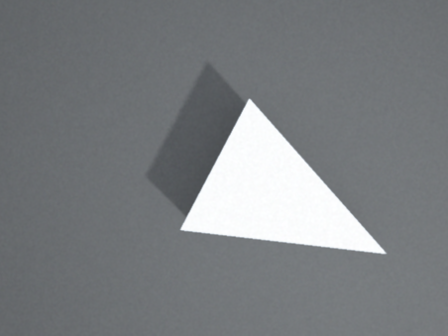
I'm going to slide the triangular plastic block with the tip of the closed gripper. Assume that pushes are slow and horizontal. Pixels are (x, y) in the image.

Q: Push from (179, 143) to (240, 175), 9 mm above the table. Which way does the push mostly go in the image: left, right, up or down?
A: right

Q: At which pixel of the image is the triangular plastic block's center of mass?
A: (270, 191)

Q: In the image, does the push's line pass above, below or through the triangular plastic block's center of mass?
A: Through it

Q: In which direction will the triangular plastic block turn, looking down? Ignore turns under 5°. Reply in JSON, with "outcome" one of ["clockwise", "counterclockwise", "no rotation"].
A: {"outcome": "no rotation"}
